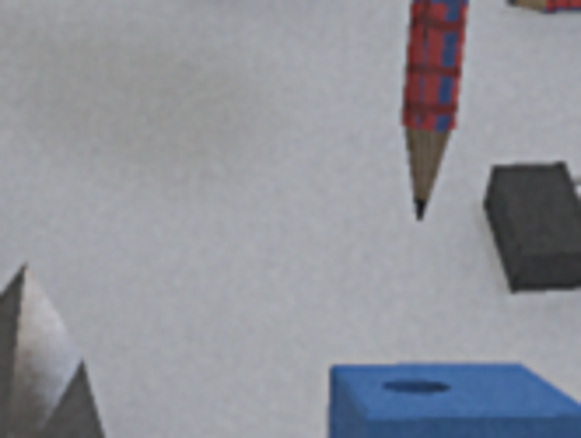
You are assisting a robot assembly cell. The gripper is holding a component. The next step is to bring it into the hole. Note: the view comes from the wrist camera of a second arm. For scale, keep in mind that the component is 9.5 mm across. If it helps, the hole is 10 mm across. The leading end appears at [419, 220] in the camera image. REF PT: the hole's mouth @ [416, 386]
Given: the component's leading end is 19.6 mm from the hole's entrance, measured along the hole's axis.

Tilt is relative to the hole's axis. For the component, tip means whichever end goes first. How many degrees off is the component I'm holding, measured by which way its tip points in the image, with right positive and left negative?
-3°
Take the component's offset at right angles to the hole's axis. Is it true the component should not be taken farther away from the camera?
Yes
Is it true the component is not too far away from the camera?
No
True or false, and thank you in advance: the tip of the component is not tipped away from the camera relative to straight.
False
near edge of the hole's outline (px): [415, 393]
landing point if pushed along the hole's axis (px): [414, 336]
